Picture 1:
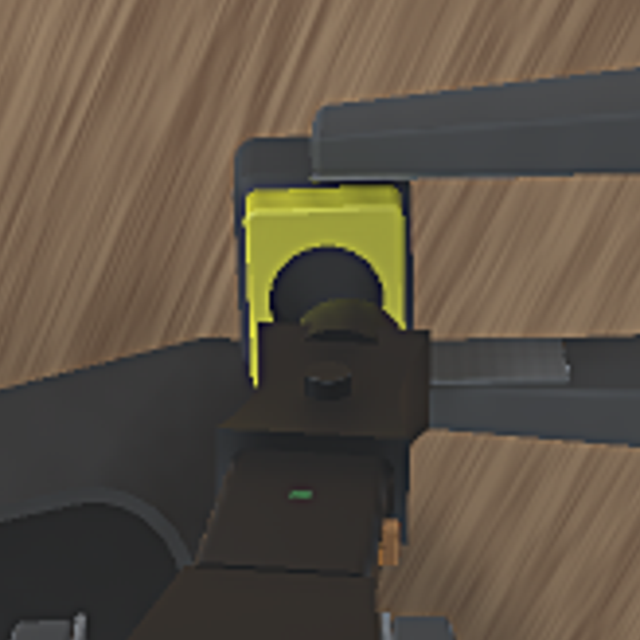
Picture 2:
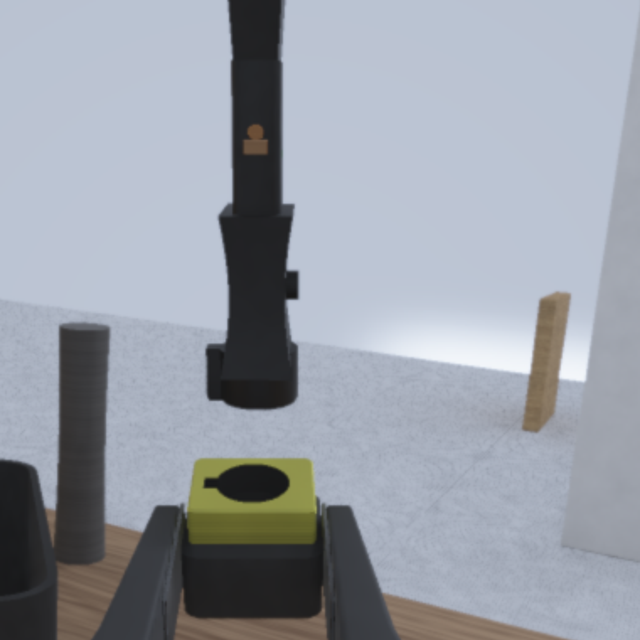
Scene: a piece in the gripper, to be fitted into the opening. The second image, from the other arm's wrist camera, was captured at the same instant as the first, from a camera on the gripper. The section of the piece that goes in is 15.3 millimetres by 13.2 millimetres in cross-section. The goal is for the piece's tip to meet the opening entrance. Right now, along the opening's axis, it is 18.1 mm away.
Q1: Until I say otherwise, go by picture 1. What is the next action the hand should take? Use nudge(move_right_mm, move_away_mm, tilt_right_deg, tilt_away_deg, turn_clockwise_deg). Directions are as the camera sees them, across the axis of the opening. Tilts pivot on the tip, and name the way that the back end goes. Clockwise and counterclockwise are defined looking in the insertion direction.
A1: nudge(-2.2, 1.3, 8, 0, -2)
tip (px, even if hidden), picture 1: (350, 352)
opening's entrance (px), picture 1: (326, 300)
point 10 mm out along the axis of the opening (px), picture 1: (328, 334)
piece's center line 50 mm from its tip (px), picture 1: (285, 584)
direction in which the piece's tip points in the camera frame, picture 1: [0.13, -0.44, 0.89]
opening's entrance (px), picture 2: (252, 482)
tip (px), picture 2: (259, 398)
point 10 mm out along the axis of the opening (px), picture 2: (252, 434)
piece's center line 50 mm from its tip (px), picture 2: (258, 87)
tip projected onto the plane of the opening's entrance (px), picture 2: (259, 489)
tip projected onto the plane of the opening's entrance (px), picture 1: (345, 288)
